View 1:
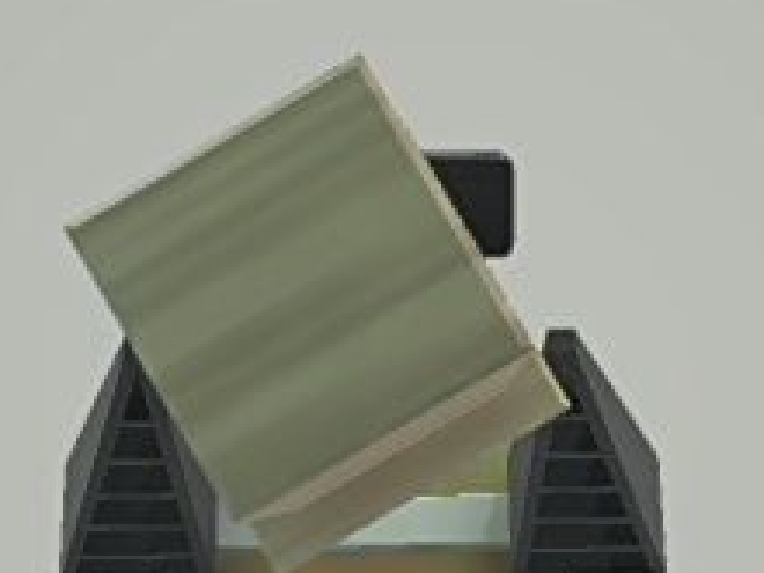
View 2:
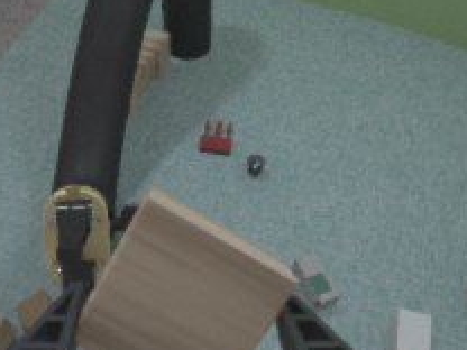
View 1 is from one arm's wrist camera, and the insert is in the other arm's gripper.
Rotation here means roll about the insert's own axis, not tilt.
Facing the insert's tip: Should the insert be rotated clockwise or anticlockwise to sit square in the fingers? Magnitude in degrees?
29 degrees clockwise

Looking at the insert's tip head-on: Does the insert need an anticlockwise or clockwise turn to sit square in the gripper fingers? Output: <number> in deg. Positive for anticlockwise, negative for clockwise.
-29

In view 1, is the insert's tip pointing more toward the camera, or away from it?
toward
